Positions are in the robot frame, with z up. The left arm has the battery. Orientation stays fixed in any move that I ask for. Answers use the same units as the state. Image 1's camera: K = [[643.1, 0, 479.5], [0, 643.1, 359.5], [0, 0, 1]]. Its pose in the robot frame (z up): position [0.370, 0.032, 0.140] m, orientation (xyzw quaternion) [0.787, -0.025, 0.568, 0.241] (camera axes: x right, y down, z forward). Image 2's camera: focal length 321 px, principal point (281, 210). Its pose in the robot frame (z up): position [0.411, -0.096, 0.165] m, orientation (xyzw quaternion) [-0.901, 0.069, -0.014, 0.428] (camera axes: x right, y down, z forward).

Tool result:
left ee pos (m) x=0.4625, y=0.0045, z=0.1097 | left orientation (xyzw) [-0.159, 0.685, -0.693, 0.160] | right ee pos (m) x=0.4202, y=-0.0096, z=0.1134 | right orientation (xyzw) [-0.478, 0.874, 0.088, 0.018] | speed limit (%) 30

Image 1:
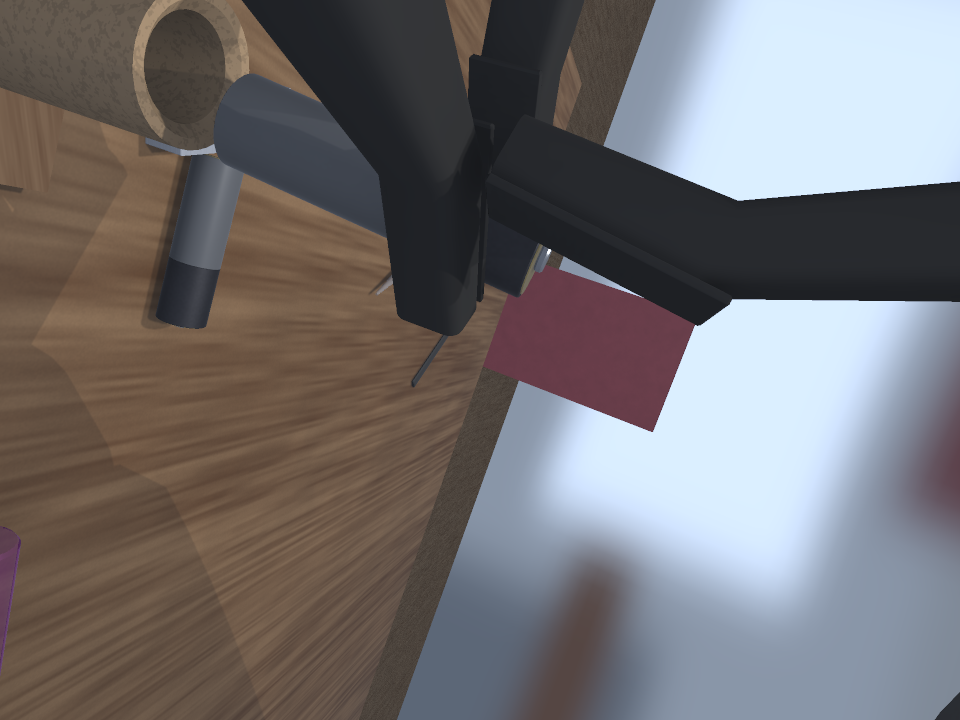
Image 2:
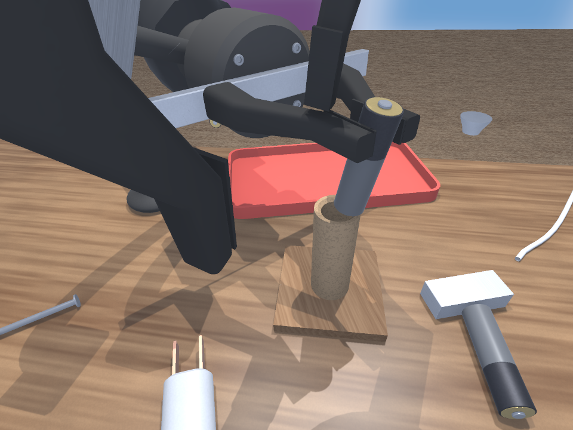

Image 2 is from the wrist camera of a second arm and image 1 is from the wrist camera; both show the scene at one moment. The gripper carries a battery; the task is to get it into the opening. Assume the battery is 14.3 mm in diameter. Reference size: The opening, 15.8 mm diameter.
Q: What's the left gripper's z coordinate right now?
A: 0.1097
